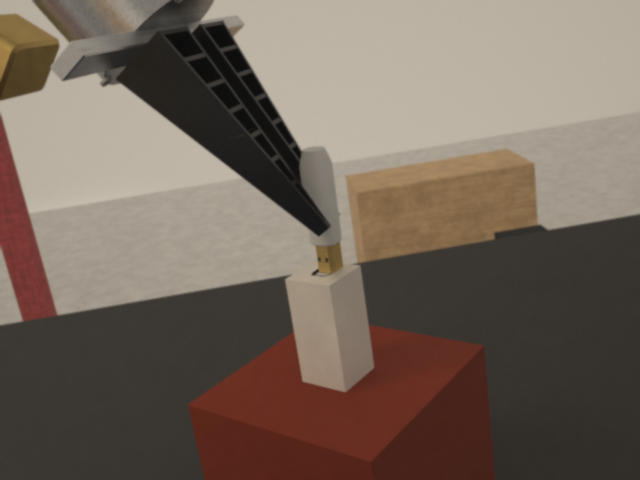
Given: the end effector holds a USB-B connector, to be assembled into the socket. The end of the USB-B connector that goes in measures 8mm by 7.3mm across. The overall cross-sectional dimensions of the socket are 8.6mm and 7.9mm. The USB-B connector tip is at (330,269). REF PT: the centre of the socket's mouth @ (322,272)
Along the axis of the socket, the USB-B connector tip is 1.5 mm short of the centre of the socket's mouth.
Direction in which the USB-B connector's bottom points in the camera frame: [0.13, 0.94, 0.33]
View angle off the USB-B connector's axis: 68°
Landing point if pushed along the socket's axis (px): (330,273)
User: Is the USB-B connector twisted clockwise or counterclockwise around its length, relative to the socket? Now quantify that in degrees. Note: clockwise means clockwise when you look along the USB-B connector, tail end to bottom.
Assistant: Counterclockwise, 2°
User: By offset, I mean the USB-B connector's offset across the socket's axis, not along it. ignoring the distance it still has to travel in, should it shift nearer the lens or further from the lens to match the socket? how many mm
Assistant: further from the lens, 2.3 mm
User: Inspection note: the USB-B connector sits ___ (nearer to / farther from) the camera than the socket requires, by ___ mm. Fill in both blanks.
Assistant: Nearer to, 2.3 mm
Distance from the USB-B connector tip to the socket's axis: 3.8 mm
